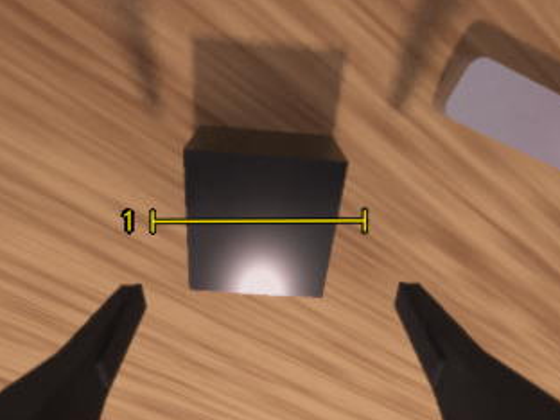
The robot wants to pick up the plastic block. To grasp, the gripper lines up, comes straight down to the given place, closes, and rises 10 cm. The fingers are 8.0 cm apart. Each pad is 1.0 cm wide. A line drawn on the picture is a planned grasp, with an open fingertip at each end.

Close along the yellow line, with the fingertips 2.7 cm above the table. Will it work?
Yes
